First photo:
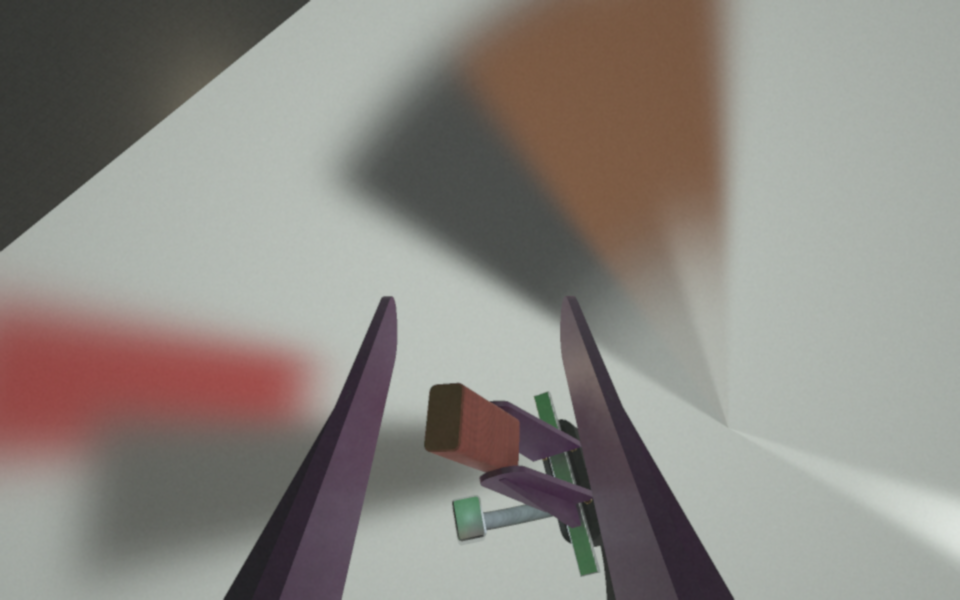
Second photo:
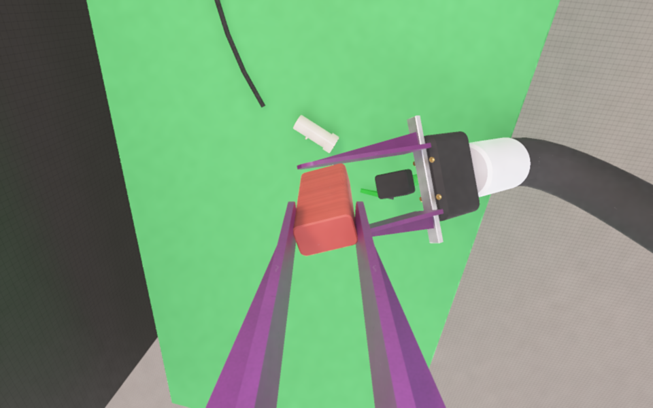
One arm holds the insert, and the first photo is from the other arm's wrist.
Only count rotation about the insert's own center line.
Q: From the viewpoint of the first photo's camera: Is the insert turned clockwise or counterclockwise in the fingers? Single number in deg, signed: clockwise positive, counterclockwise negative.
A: +16
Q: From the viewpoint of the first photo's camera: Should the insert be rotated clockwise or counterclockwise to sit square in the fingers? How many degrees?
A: Counterclockwise, 16°
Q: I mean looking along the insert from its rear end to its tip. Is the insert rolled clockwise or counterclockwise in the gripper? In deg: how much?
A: Counterclockwise, 16°
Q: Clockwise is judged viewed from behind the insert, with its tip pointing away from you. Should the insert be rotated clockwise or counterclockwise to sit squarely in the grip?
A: Clockwise
